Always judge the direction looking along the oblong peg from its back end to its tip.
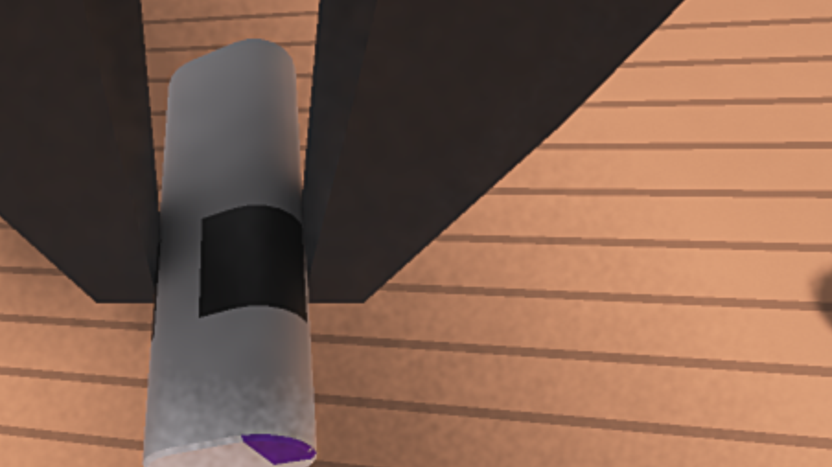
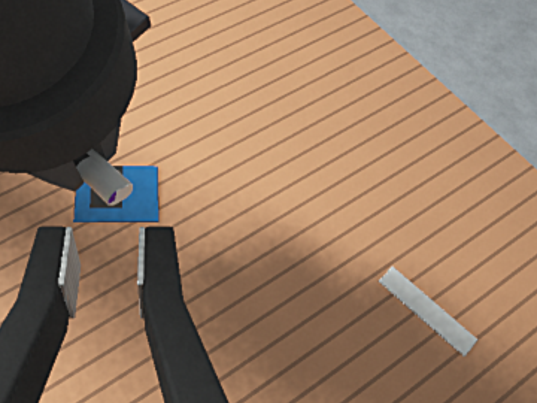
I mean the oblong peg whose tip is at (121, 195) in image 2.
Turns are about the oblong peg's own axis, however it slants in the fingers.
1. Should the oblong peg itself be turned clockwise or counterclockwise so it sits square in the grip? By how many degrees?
clockwise, 27.2°
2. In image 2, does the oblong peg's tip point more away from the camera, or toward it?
toward
